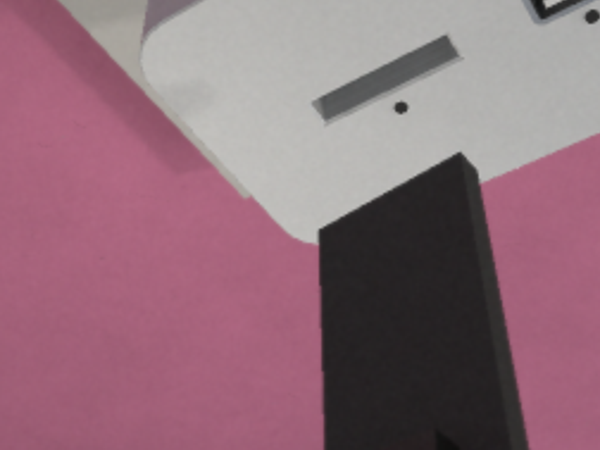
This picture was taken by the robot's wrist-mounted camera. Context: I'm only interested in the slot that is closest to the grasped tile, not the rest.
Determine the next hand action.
Twist the grasped tile 6° clockwise, as seen from its rear end. Then slide it straight in.
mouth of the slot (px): [383, 81]
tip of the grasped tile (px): [395, 199]
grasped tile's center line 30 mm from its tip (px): [415, 394]
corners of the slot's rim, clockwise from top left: [309, 104], [446, 36], [459, 58], [325, 123]
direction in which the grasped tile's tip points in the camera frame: [0.00, -0.74, 0.67]
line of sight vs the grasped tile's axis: 45°
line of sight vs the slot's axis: 38°
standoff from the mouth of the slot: 24 mm
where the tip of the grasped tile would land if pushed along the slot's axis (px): [383, 82]
